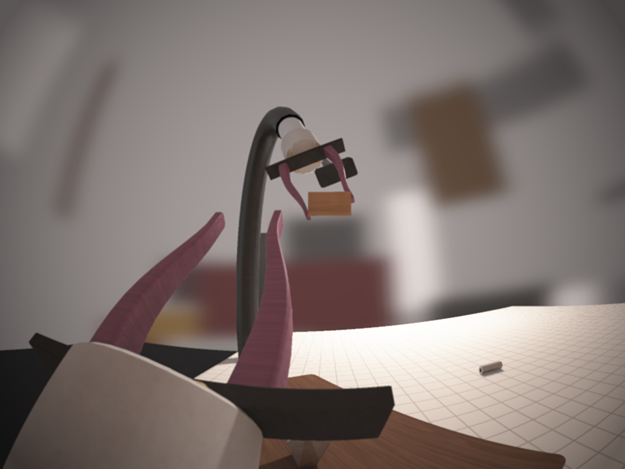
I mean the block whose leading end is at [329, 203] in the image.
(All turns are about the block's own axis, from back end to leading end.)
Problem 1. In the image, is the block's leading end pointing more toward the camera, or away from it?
Toward

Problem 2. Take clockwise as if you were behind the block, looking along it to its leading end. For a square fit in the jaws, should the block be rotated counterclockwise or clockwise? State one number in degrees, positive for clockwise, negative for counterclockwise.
21

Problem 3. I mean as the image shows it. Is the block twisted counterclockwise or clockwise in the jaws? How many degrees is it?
Clockwise, 21°

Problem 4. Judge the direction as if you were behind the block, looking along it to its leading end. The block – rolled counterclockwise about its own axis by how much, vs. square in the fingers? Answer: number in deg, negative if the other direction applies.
21

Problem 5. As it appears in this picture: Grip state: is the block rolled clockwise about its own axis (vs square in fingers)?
Yes
